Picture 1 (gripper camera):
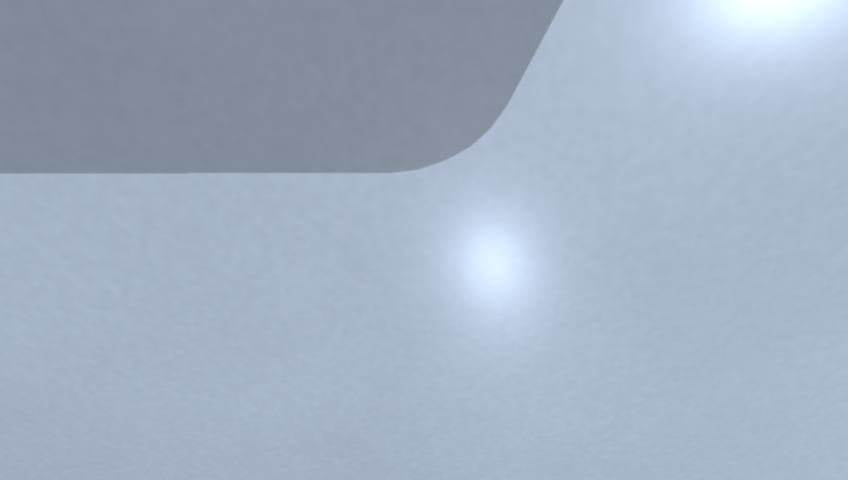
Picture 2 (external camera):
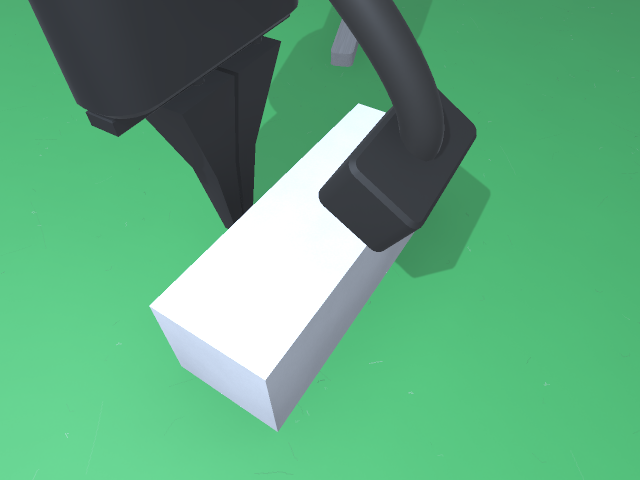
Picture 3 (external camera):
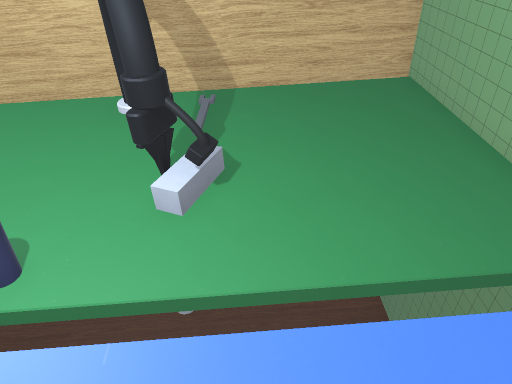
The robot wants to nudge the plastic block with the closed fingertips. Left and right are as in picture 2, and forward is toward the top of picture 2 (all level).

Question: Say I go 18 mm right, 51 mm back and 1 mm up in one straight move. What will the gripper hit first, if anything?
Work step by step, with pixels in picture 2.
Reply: Path of the gripper's tip: (239, 224) to (266, 303)
Height above the table: 8 mm to 10 mm
After 25 mm, a finger hits the plastic block at (232, 227).
Answer: The plastic block
